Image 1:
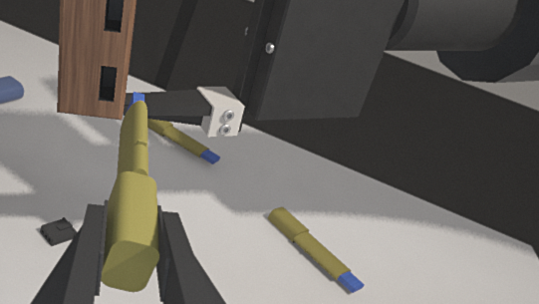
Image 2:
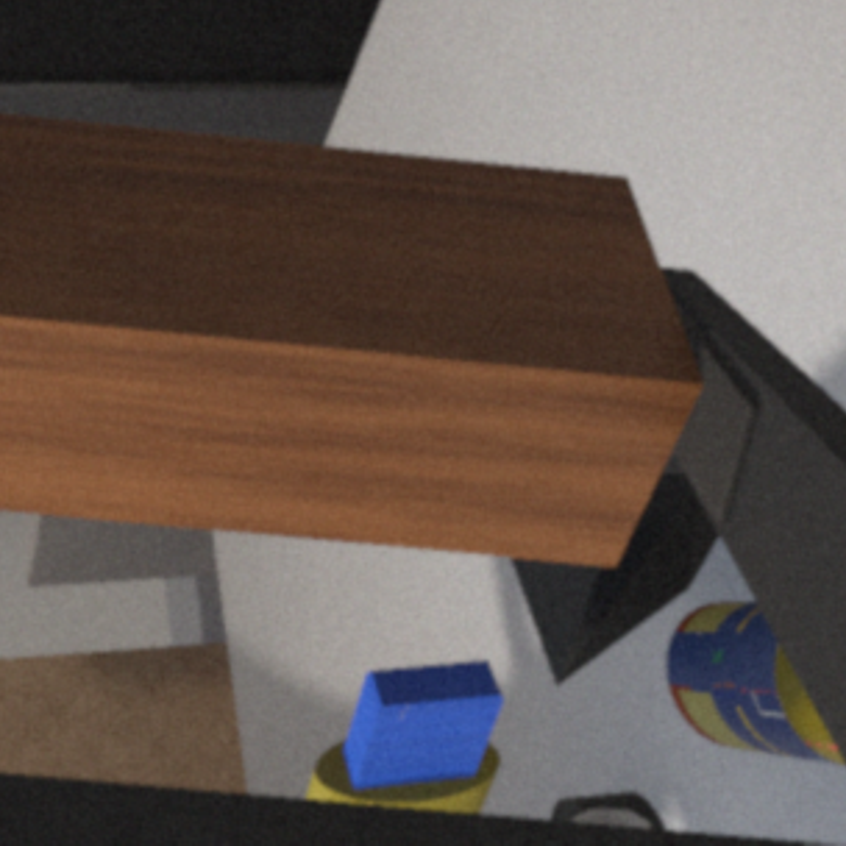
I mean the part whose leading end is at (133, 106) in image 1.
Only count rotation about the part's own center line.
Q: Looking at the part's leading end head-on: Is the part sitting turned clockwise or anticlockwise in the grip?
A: anticlockwise
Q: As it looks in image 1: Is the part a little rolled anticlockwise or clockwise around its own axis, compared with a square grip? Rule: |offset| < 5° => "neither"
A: clockwise
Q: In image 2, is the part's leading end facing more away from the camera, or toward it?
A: toward
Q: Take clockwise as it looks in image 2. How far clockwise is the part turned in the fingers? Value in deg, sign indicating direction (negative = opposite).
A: -11
